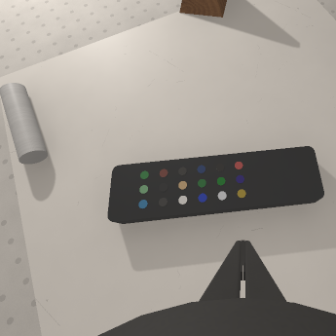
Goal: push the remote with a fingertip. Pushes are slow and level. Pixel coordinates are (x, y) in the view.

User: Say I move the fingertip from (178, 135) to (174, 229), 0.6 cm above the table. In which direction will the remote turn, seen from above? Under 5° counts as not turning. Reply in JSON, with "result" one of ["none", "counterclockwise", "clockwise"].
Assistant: {"result": "counterclockwise"}
